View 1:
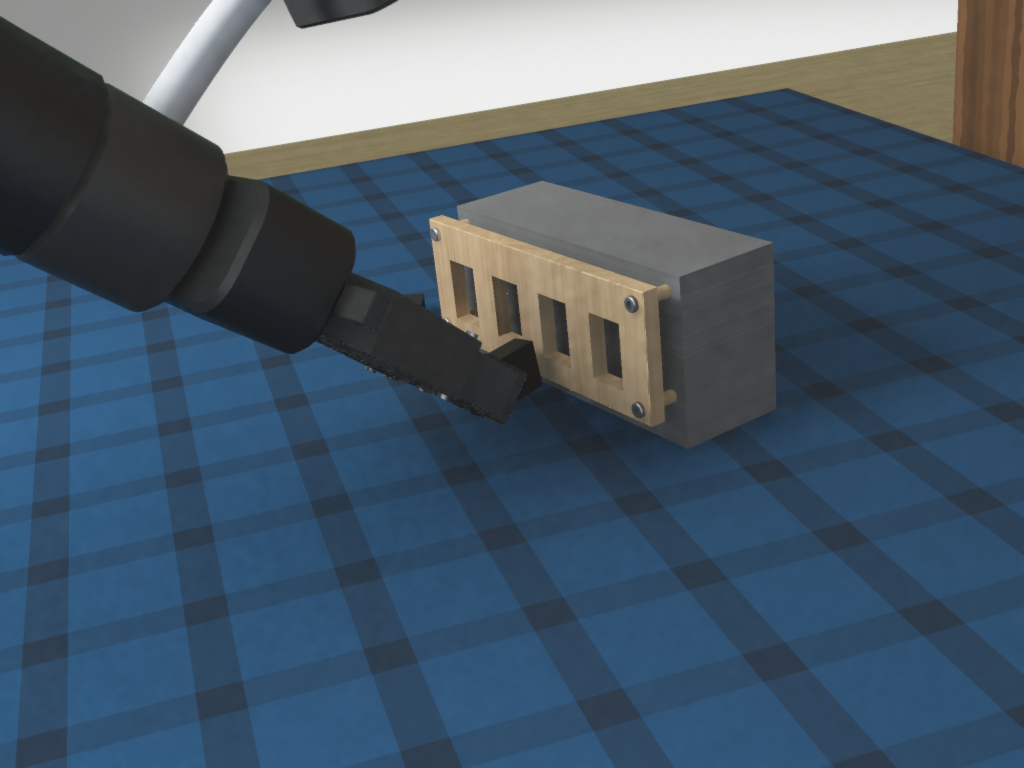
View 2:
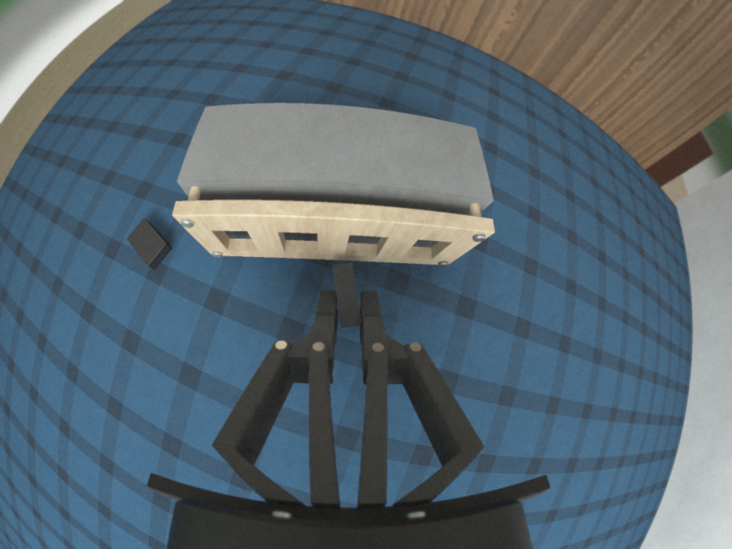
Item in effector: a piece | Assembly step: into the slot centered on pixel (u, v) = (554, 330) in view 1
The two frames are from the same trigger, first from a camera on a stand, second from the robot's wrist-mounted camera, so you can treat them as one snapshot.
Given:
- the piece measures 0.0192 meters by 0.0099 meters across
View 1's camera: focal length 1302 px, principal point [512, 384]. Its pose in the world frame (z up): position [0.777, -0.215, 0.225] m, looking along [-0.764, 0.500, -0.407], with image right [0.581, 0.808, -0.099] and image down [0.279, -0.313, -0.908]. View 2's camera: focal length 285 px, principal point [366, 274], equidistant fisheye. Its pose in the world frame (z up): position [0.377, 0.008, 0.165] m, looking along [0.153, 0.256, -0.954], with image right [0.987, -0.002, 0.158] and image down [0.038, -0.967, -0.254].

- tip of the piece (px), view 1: [529, 361]
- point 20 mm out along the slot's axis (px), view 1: [512, 346]
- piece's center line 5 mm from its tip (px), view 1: [520, 366]
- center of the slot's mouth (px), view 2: [364, 246]
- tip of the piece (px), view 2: [342, 266]
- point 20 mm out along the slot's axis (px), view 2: [364, 287]
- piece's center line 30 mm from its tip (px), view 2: [350, 324]
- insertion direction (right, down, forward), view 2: [0.00, -0.97, 0.26]
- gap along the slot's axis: 6.5 mm
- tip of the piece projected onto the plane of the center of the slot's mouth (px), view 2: [342, 254]
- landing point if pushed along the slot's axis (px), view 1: [542, 356]
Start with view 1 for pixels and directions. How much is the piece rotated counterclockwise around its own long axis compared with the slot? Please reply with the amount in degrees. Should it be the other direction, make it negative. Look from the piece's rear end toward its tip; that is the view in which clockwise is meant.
6
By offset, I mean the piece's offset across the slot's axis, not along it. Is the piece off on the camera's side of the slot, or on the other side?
the other side
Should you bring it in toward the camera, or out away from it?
In toward the camera
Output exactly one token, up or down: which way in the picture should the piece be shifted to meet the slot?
up
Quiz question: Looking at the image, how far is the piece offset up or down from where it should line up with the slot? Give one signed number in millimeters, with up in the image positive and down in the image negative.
-7.8 mm
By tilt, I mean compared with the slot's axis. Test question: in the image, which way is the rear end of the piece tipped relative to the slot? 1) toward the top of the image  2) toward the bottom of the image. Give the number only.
2
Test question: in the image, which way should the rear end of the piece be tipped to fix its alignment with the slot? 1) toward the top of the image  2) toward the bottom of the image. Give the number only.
1
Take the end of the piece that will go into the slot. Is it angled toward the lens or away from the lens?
Away from the lens
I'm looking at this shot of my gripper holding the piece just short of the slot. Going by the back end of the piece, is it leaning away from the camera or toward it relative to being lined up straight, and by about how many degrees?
Toward the camera, 6°
